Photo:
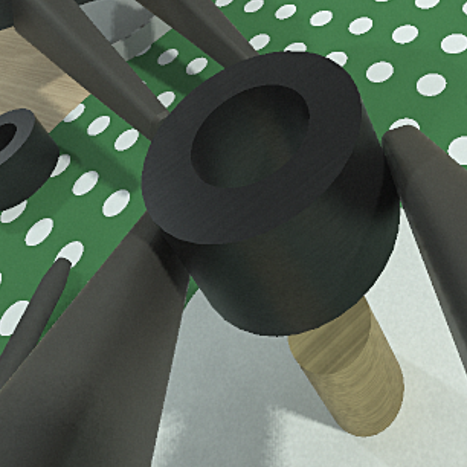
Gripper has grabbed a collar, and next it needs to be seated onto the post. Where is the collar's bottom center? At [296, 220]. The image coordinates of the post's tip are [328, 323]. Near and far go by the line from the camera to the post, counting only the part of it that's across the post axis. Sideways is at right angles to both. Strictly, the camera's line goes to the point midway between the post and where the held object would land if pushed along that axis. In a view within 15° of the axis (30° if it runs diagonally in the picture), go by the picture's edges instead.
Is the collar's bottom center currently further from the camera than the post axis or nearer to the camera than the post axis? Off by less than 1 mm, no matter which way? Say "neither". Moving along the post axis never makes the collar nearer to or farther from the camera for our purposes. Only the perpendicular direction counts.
nearer
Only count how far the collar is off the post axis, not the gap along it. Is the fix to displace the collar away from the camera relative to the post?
Yes
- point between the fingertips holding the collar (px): [287, 194]
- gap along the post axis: 35.5 mm
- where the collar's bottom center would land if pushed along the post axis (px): [358, 335]
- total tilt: 1°
